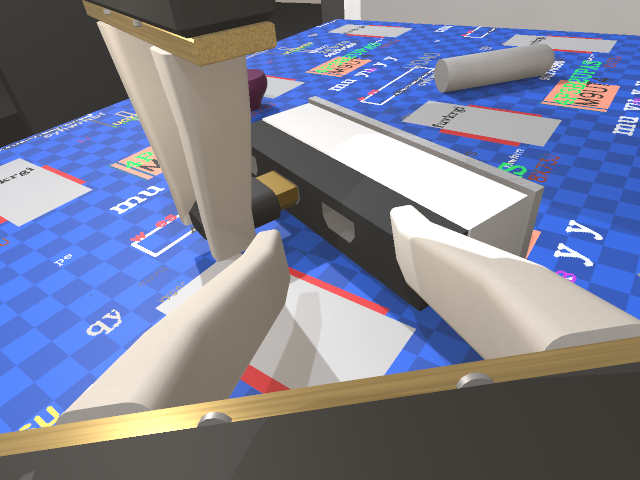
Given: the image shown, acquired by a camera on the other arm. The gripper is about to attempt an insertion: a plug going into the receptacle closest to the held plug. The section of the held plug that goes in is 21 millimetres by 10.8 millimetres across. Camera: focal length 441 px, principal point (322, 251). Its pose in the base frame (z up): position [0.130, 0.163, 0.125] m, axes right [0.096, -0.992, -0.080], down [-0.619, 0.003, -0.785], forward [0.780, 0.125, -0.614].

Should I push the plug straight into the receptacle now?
Yes. It's lined up and straight, so slide it straight in.
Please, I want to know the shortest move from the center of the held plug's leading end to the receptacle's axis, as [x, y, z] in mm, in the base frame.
[0.0, 0.0, -0.2]
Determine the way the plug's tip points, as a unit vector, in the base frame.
[0.66, -0.75, 0.00]
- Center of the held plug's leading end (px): (286, 188)
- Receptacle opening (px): (287, 188)
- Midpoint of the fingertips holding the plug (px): (217, 231)
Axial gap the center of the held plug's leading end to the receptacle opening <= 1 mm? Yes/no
Yes
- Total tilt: 0°
